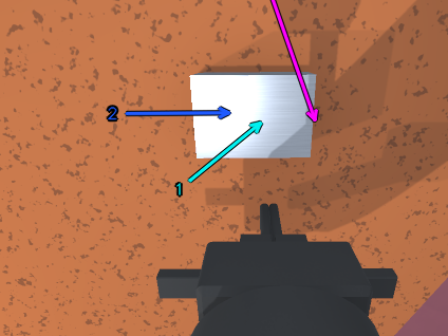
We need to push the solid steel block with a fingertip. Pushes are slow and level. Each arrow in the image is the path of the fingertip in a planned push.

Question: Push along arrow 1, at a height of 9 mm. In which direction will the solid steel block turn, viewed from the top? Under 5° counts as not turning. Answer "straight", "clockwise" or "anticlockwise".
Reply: straight
